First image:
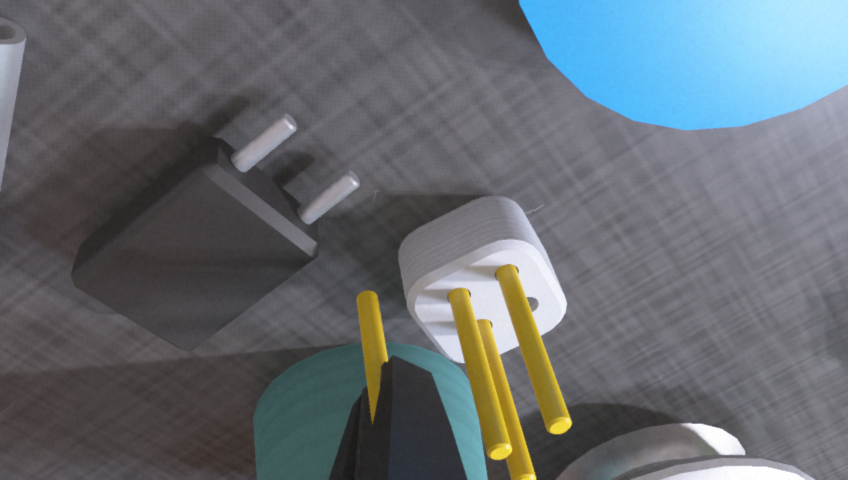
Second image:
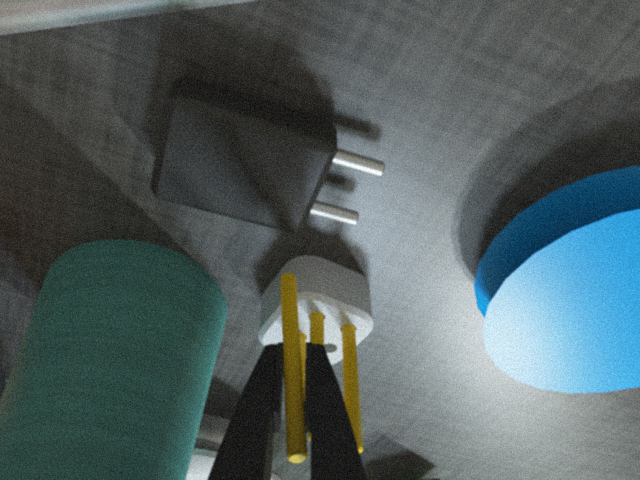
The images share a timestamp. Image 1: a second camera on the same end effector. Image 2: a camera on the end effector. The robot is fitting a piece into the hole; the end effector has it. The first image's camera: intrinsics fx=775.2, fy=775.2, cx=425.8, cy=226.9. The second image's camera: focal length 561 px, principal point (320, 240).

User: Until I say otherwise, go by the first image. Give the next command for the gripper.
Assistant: Swing the piece's rear end 4.6 degrees further from the camera, pivoting on its leading end. Move the piece 34.9 mm to the right and 14.9 mm further from the camera. Then push it straight in.
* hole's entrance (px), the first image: (527, 305)
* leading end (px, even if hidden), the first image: (366, 297)
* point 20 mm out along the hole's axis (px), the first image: (550, 370)
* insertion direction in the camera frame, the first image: [-0.15, -0.61, 0.78]
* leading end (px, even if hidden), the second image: (288, 277)
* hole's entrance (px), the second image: (329, 348)
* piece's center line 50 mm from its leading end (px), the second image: (295, 426)
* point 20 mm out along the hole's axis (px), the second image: (330, 399)
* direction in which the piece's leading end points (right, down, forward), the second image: [-0.08, -0.65, 0.76]
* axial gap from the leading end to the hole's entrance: 0.3 mm
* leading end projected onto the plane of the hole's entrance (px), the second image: (288, 276)
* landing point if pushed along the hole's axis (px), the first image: (366, 296)
